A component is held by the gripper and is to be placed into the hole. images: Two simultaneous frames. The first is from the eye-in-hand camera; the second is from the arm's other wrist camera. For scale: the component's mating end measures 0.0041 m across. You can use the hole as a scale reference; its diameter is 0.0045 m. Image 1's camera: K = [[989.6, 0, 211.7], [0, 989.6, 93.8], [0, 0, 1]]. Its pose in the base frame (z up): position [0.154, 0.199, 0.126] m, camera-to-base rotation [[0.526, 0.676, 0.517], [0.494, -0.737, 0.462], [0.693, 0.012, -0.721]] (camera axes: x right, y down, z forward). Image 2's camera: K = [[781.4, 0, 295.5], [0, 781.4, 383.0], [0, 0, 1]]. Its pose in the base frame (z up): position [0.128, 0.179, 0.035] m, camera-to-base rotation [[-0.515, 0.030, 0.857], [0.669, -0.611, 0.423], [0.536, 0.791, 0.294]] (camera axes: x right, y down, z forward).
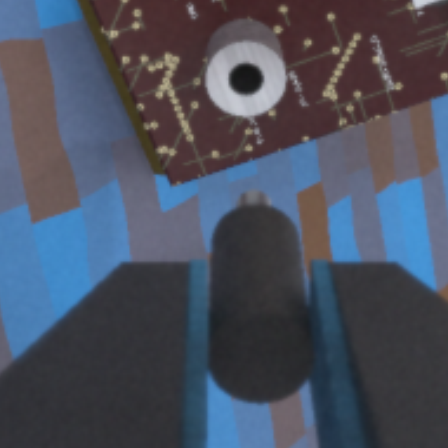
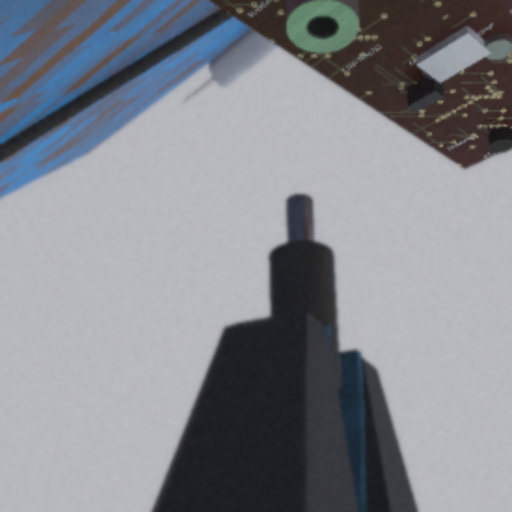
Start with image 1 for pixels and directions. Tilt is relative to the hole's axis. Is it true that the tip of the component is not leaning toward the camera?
Yes

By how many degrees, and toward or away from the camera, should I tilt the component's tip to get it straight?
3 degrees, toward the camera.

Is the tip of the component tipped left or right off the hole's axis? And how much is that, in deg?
1 deg right

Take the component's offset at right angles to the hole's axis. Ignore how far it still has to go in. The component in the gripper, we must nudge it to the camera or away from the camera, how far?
To the camera, 4.1 mm.

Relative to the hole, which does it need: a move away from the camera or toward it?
toward
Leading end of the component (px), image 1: [253, 205]
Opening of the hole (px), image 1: [246, 79]
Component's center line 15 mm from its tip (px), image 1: [256, 271]
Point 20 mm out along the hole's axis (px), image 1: [251, 139]
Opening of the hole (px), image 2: [322, 27]
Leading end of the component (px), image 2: [299, 200]
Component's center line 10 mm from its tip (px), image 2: [301, 262]
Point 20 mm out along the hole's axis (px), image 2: [324, 140]
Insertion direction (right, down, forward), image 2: [0.00, -0.96, 0.29]
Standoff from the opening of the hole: 28.9 mm
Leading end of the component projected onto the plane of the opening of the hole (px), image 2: [298, 36]
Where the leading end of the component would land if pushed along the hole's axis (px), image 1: [245, 106]

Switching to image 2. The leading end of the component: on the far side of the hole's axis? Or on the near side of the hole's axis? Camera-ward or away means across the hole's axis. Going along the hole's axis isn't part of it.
Far side

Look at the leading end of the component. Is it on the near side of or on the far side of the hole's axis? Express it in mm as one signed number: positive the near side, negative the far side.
-1.7

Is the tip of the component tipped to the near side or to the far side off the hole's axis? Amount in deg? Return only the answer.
2 deg to the far side
